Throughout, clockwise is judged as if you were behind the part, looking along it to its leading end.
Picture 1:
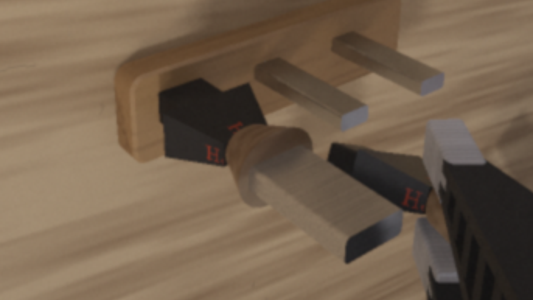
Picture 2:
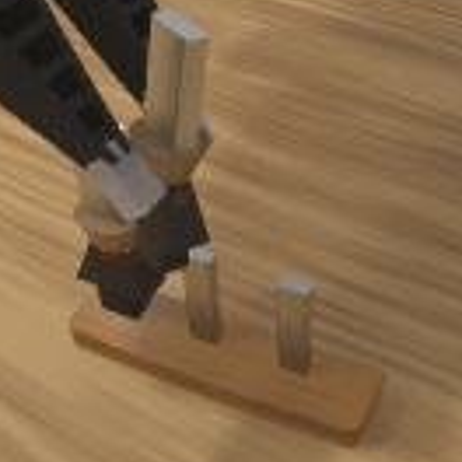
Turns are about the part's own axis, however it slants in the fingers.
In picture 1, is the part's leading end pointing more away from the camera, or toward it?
away
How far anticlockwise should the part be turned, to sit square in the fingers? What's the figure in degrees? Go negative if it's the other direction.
27
